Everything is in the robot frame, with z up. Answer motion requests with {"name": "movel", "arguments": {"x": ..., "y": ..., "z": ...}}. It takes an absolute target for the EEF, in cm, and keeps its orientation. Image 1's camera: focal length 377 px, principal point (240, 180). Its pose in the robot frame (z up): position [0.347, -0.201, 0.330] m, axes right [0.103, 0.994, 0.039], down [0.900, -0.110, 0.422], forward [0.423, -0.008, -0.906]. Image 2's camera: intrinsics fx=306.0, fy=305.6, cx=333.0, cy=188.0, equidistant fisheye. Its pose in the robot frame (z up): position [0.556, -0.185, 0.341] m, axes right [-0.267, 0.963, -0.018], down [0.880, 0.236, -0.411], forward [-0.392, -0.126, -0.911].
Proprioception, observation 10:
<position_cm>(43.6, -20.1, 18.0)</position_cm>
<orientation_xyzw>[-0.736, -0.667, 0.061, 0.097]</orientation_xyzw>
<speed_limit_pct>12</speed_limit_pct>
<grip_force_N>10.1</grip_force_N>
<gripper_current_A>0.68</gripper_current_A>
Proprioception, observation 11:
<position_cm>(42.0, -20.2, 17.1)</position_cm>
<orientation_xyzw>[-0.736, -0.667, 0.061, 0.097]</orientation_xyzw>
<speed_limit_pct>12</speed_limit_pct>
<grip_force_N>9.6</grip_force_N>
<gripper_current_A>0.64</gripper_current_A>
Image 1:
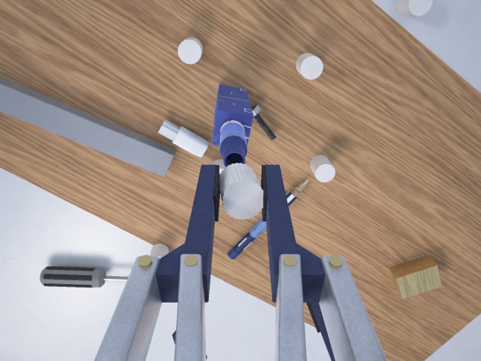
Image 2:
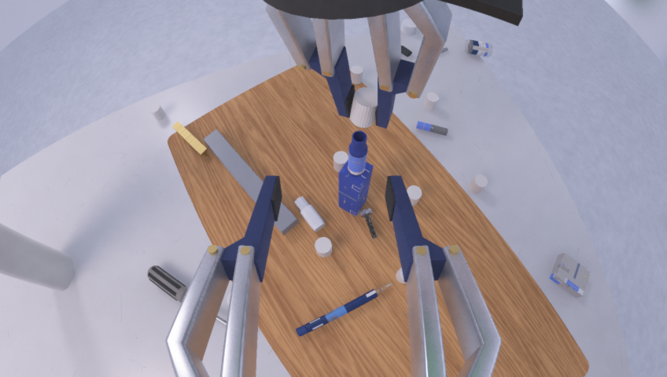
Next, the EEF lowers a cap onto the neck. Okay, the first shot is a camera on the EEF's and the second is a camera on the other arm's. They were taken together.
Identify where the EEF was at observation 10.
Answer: (43.6, -20.1, 18.0)

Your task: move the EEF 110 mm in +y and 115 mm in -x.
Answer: {"name": "movel", "arguments": {"x": 30.5, "y": -9.2, "z": 17.1}}
